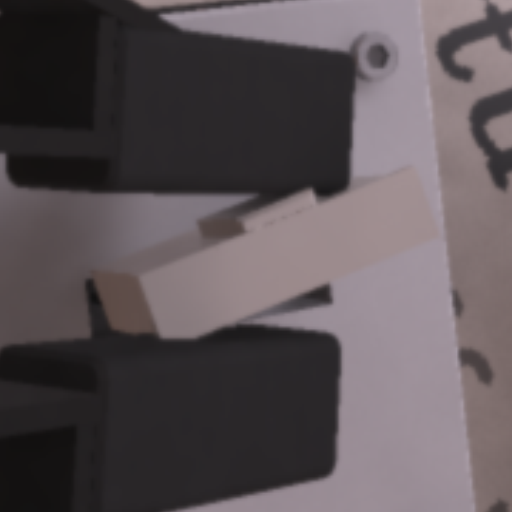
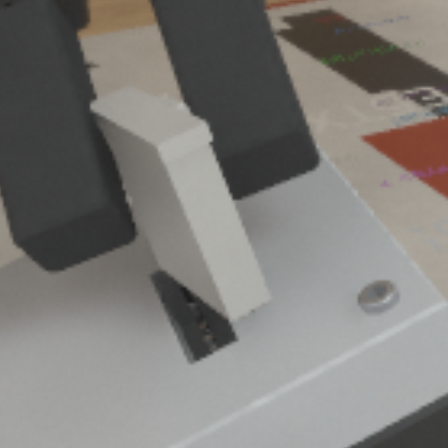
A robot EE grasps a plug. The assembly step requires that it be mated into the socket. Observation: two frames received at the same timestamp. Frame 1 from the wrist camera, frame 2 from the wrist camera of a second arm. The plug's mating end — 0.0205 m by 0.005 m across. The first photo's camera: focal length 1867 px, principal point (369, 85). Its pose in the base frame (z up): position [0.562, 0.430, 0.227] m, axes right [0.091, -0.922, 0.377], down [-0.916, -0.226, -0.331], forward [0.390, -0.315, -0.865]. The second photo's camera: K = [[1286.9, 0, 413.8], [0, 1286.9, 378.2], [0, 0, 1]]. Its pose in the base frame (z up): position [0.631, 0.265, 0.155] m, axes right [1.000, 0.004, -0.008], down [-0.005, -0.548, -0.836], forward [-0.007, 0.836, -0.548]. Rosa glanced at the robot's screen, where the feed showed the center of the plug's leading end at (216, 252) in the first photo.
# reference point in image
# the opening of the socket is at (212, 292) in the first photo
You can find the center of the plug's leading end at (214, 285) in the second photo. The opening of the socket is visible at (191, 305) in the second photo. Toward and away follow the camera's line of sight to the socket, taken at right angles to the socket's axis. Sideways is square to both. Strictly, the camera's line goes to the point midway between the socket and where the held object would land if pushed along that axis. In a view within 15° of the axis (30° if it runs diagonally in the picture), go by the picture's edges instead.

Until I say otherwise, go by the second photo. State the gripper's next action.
Tilt the plug's back end 5 deg to the left and 5 deg nearer to the camera, pivoting on its leading end. Roll it 12 deg clockwise, as seen from its back end. Move the plug 3.3 mm to the left. Then push it straight in.
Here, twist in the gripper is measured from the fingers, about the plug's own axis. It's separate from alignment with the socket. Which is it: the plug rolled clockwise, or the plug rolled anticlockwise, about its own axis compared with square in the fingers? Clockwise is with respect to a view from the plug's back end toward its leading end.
Anticlockwise
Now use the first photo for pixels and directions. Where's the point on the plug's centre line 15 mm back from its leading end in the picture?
(269, 254)
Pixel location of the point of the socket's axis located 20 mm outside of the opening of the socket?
(312, 320)
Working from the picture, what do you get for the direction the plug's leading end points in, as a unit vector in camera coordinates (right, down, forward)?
[-0.34, 0.07, 0.94]
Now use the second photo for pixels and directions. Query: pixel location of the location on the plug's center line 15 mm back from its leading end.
(163, 164)
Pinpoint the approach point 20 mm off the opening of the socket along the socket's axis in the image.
(107, 157)
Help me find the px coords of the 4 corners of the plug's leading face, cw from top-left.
(161, 270), (198, 250), (272, 301), (232, 324)
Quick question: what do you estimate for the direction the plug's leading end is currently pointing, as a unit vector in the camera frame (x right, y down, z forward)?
[0.27, 0.80, 0.53]
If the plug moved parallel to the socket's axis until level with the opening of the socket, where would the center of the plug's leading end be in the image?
(218, 292)
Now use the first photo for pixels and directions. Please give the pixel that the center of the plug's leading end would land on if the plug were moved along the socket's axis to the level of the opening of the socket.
(211, 251)
